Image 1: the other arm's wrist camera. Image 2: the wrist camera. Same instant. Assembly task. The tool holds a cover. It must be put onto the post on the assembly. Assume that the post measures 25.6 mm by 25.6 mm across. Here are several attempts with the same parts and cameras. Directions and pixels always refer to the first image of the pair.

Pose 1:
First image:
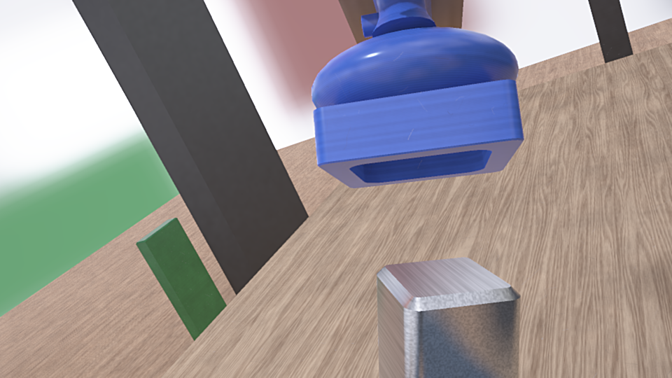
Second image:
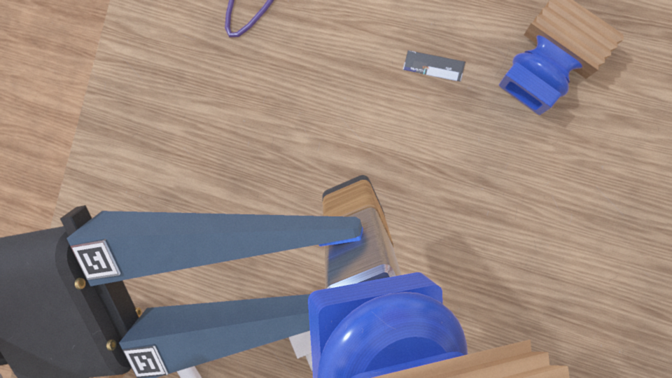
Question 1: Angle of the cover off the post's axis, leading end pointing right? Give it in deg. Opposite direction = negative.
+6
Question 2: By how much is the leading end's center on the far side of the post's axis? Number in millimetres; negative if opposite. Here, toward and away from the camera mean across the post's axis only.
-2.1
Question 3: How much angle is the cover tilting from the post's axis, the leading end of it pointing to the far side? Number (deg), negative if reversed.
-17
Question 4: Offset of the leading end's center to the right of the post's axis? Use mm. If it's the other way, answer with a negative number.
-4.7
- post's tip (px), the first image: (443, 275)

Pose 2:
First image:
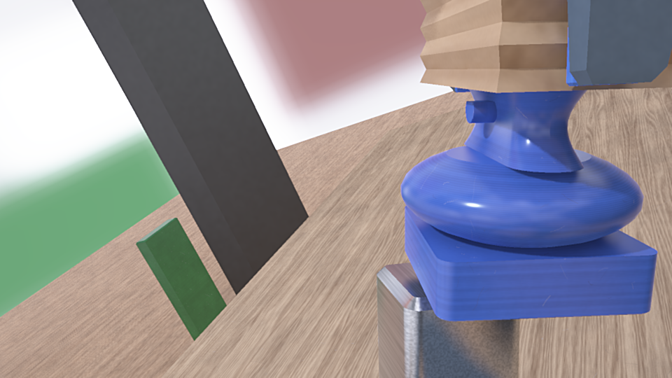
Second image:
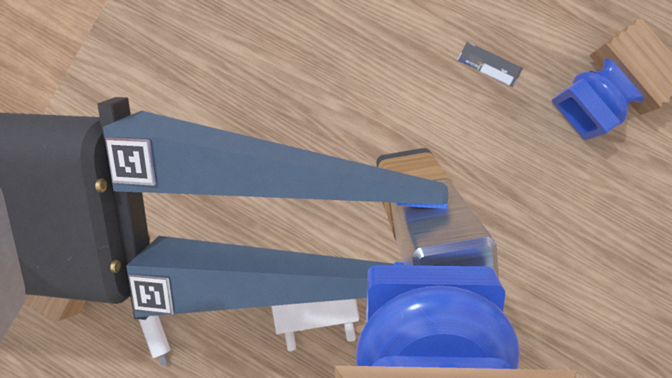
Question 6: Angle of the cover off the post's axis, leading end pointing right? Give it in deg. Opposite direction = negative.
-1
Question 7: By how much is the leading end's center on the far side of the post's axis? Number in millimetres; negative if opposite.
-5.7
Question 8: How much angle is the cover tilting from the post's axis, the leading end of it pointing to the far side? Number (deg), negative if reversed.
+3
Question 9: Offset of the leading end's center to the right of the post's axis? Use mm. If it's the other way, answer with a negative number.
+13.5
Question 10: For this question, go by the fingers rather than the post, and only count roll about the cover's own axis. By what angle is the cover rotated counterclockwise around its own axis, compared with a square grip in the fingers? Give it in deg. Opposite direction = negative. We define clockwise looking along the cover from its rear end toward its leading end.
0
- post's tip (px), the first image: (443, 275)

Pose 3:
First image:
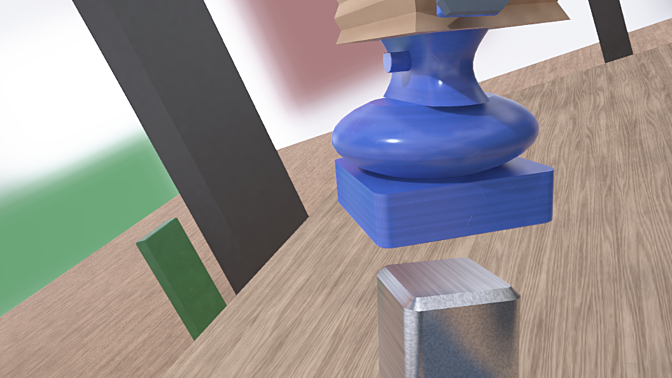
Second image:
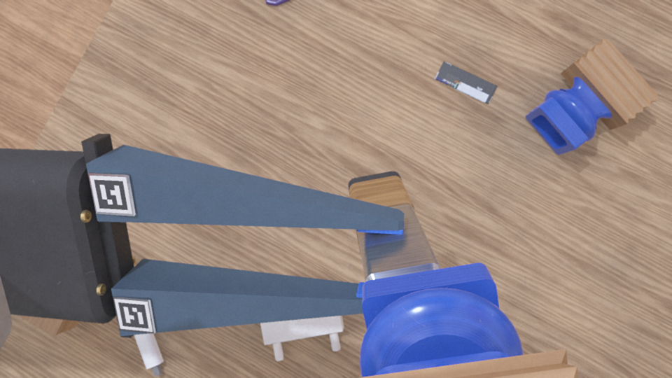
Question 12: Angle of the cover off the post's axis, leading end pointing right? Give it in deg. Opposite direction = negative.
+1
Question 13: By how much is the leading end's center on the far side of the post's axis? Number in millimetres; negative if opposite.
+4.7
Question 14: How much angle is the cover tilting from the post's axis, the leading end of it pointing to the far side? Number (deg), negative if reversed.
+5
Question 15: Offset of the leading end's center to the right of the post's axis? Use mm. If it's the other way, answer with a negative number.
-2.1
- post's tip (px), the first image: (443, 275)

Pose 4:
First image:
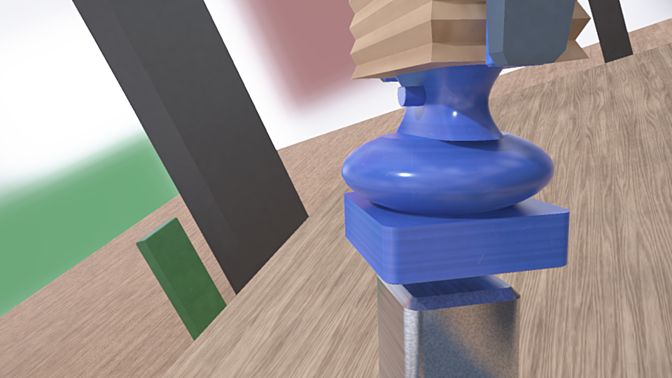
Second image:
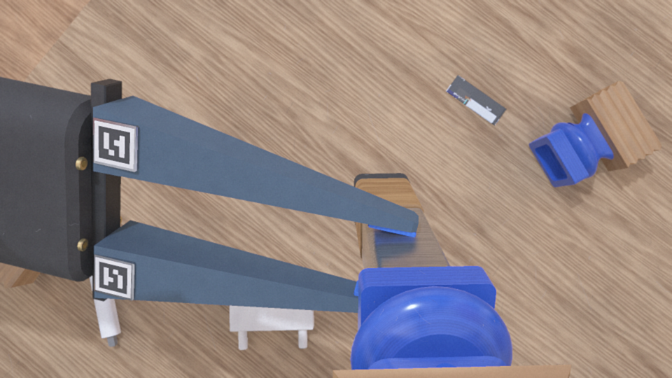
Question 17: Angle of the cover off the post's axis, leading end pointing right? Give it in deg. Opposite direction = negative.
0
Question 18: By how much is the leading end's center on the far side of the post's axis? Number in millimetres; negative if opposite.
0.0
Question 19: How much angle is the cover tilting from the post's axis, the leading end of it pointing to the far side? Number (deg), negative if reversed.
0
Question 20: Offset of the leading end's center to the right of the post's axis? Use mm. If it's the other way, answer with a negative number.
0.0
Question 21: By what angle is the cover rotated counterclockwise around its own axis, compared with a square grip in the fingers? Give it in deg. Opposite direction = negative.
0
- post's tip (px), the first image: (443, 275)
